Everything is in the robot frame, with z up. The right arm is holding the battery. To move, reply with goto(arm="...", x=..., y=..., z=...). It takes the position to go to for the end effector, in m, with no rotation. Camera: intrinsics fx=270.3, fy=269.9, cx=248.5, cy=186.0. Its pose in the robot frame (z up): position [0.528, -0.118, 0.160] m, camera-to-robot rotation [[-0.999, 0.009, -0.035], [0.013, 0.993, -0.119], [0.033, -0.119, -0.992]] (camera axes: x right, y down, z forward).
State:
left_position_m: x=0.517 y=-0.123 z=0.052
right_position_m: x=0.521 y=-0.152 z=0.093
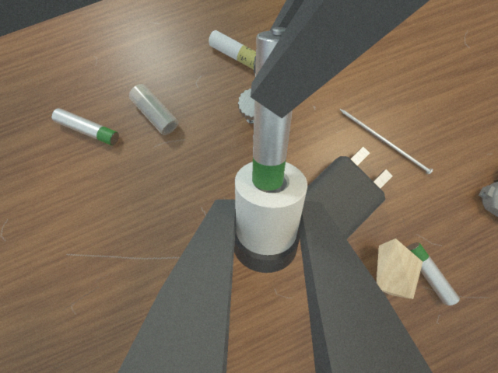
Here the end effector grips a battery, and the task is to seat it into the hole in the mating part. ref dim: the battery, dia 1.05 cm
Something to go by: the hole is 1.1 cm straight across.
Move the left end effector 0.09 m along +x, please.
goto(arm="left", x=0.607, y=-0.123, z=0.052)
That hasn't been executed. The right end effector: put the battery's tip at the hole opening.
goto(arm="right", x=0.520, y=-0.152, z=0.092)
